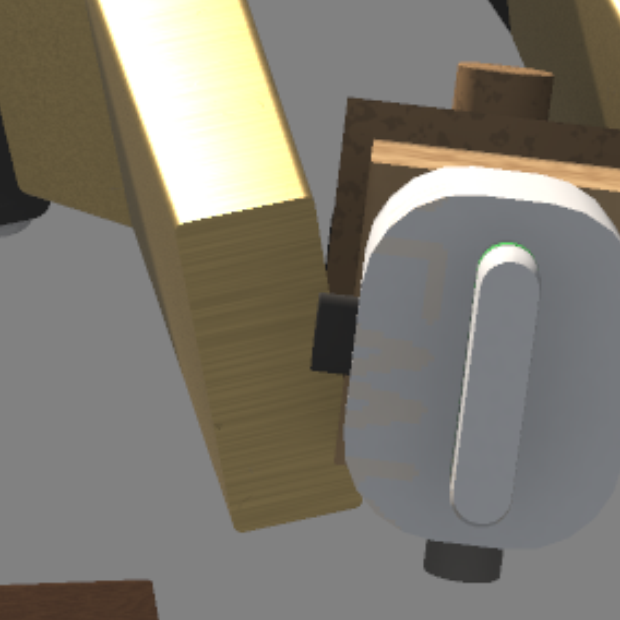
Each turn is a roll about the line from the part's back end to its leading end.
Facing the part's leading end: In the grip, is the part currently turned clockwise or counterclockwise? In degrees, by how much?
Clockwise, 18 degrees
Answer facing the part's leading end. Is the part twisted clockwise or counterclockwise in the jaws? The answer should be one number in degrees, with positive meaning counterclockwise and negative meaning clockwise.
-18
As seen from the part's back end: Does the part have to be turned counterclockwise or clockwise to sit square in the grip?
Clockwise
